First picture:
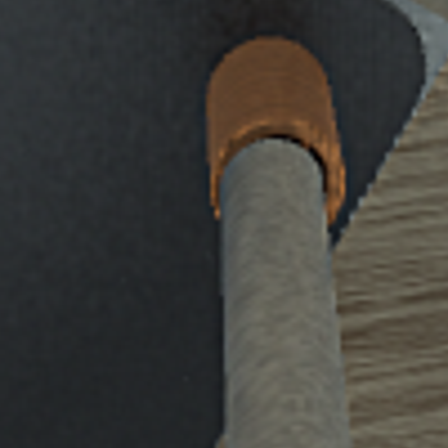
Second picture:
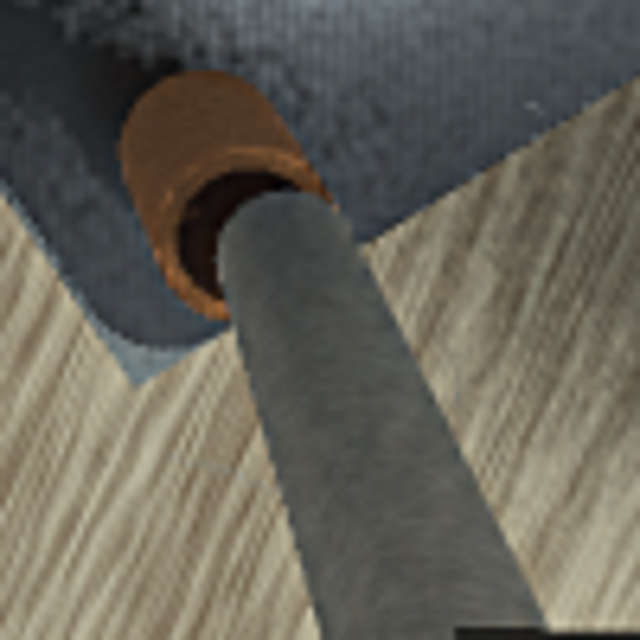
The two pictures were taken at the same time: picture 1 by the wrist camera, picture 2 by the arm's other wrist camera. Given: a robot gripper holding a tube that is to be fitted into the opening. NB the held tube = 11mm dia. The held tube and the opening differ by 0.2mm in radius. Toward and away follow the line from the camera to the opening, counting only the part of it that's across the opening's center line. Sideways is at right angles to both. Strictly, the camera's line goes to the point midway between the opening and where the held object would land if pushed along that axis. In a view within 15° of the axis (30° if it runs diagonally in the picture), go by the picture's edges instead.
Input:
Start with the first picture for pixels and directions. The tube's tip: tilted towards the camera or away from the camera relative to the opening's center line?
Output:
Towards
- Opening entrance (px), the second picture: (247,237)
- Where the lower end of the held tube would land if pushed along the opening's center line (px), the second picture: (275,237)
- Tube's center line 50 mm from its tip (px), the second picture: (367,467)
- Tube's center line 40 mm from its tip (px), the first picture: (285,388)
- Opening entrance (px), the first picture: (278,187)
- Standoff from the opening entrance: 5.7 mm
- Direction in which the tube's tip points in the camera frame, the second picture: [0.08, -0.23, 0.97]
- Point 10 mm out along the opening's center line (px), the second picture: (266,274)
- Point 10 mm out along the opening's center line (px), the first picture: (282,223)
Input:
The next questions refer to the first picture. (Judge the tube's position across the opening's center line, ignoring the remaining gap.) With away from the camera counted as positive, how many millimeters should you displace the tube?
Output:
2.1 mm
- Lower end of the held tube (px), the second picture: (286,258)
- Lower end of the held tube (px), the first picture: (271,189)
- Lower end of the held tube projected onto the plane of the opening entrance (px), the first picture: (269,169)
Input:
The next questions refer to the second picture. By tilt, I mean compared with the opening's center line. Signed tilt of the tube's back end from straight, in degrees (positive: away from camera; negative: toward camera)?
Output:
-4°
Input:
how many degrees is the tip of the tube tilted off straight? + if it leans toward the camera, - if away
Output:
-4°
